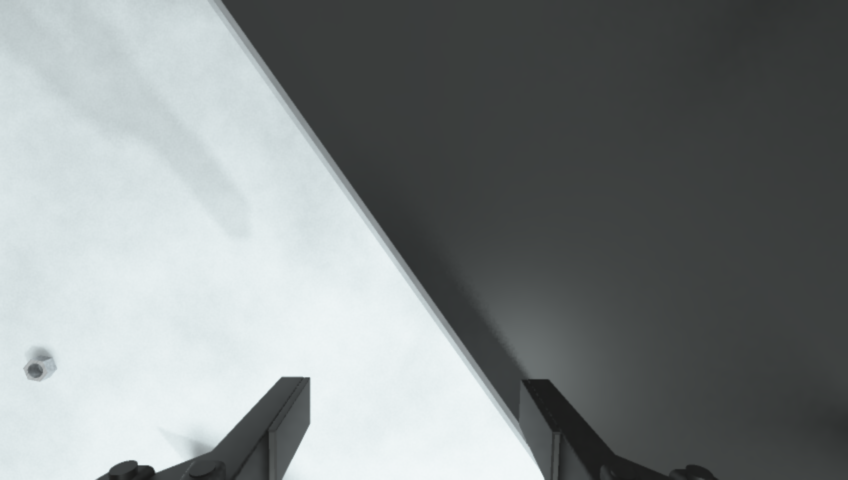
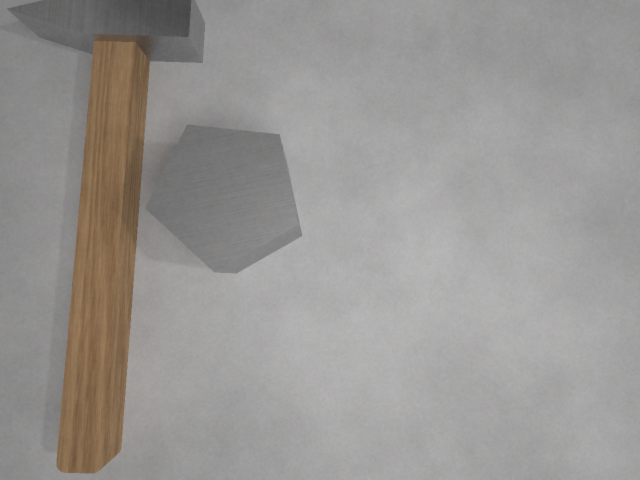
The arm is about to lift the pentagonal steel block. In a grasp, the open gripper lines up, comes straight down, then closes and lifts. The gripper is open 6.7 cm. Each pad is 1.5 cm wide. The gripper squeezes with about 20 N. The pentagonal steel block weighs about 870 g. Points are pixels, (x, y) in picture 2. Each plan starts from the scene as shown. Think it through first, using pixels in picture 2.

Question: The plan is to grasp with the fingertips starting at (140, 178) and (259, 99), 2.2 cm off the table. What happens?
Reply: Way in: clear.
The fingers overlap it by 2.1 cm from their tips.
They meet a corner or a slope.
That's too steep for friction to hold.
Answer: It slips out as the fingers close.

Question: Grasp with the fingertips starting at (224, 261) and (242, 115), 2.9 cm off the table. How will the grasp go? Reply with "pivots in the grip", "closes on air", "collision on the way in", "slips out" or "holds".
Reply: Way in: a finger hits the pentagonal steel block at (201, 259).
Answer: collision on the way in
